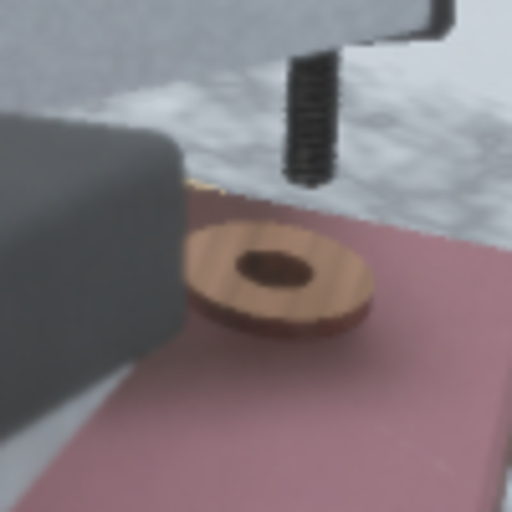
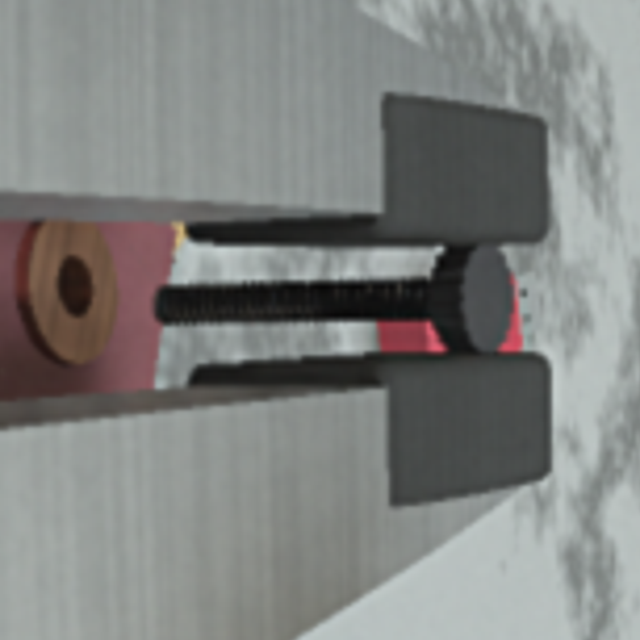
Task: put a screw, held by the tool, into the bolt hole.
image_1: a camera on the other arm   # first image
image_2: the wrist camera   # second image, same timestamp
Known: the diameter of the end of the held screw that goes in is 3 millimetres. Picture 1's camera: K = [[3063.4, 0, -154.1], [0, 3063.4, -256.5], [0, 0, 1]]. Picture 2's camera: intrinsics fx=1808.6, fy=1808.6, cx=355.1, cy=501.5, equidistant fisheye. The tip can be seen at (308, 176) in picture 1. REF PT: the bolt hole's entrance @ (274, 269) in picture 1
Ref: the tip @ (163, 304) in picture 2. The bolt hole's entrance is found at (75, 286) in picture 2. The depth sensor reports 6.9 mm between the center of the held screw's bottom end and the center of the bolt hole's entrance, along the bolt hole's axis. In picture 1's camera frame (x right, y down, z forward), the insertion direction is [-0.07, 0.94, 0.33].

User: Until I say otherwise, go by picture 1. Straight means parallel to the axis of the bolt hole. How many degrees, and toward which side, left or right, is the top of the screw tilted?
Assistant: 4 degrees, left
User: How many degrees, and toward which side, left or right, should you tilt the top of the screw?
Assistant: 4 degrees, right
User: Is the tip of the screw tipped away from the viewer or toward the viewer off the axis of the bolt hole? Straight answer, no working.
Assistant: Away
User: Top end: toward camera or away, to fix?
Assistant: away
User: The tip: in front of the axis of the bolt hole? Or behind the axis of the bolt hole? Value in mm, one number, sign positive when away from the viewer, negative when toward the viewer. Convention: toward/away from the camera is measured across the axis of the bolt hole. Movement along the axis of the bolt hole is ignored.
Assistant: -1.7
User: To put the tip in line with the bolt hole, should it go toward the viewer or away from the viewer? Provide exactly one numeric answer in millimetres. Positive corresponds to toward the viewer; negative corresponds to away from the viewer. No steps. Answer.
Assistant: -1.7
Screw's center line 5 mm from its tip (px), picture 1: (312, 96)
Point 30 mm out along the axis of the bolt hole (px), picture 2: (462, 244)
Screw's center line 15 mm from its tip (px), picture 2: (345, 300)
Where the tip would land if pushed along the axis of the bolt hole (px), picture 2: (82, 313)
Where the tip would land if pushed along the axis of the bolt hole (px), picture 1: (294, 287)
